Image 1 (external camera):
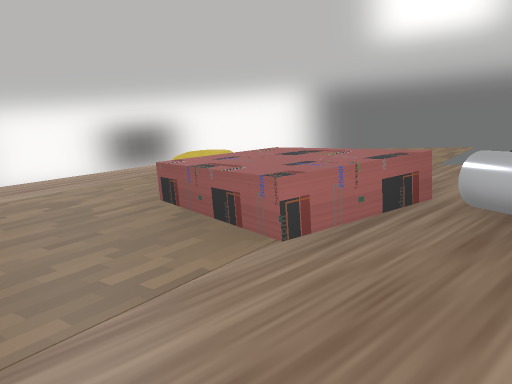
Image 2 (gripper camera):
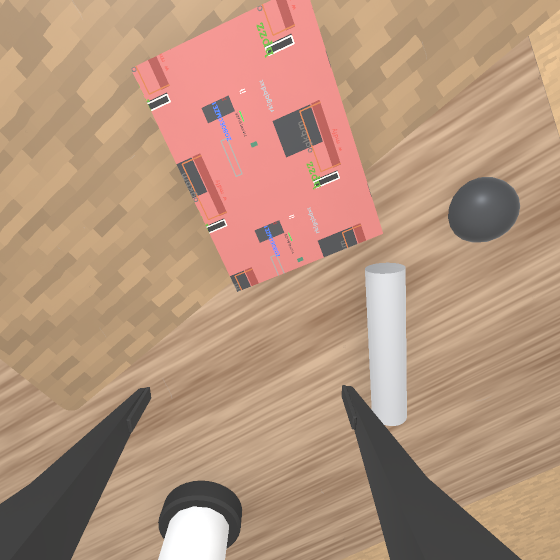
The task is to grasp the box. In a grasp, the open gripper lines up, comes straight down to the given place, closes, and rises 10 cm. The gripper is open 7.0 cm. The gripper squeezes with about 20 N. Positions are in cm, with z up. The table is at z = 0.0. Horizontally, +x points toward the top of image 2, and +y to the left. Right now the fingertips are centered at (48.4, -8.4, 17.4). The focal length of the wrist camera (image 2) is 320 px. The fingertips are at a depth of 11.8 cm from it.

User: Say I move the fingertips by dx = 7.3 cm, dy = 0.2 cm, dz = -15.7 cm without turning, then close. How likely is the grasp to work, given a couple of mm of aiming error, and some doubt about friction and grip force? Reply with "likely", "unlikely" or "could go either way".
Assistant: unlikely
